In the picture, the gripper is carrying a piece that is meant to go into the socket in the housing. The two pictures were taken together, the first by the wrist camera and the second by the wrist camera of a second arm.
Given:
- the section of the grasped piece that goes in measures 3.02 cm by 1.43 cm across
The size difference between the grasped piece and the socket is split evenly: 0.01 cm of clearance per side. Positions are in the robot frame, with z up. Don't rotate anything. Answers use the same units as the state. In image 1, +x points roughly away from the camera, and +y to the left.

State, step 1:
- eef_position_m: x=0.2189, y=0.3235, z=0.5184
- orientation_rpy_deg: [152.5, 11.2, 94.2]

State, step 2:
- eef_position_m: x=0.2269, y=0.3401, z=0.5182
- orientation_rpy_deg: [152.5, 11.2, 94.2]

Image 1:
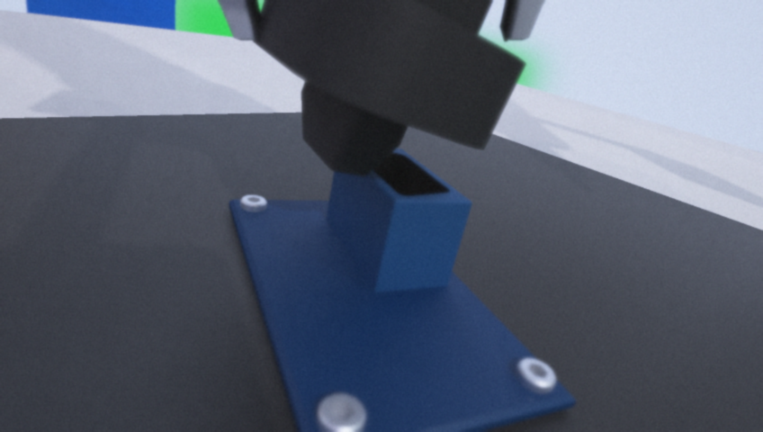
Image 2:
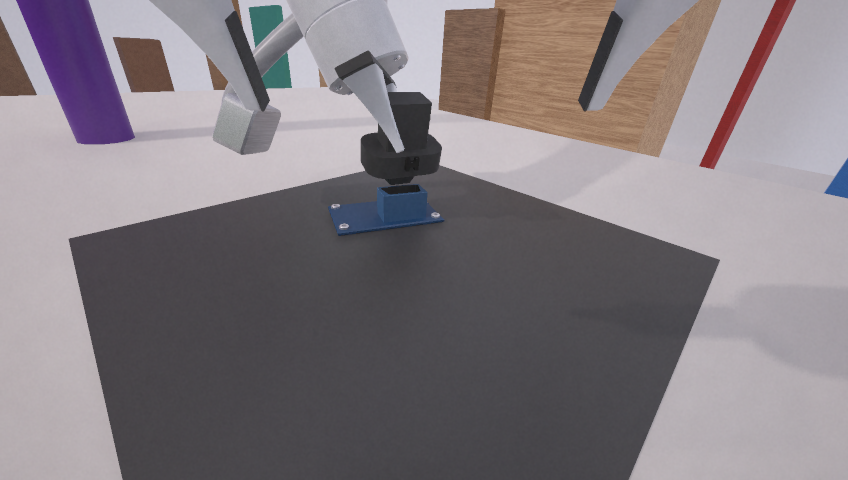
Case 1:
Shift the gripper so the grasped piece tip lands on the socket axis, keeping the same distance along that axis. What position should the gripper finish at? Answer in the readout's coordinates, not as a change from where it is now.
x=0.2322, y=0.3253, z=0.5182

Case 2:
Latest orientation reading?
[152.5, 11.2, 94.2]
